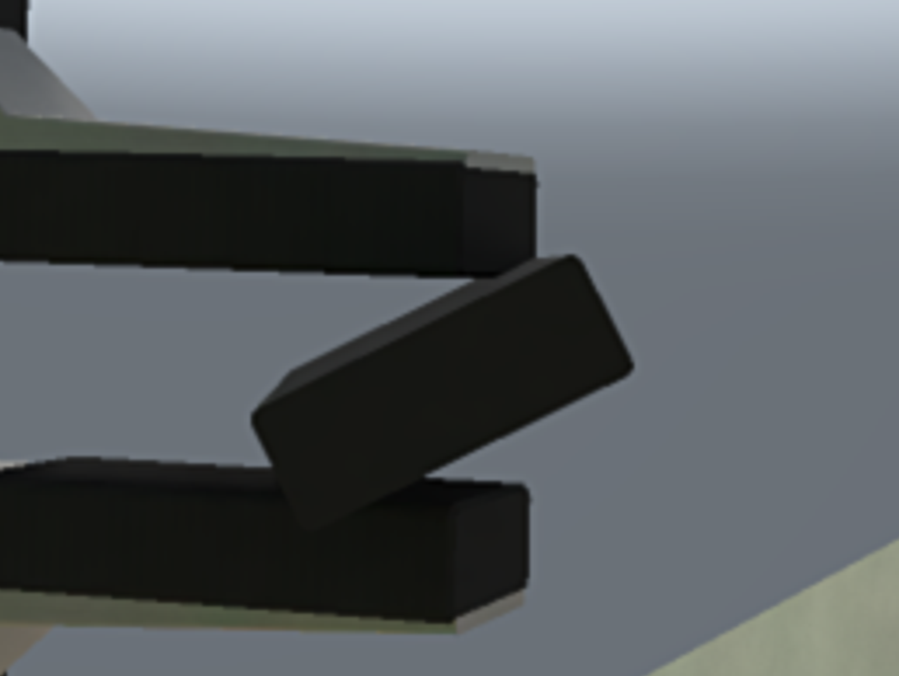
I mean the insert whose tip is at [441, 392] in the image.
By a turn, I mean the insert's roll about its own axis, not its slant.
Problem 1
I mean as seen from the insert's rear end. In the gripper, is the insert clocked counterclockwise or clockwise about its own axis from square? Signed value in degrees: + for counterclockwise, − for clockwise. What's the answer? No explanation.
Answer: -28.0
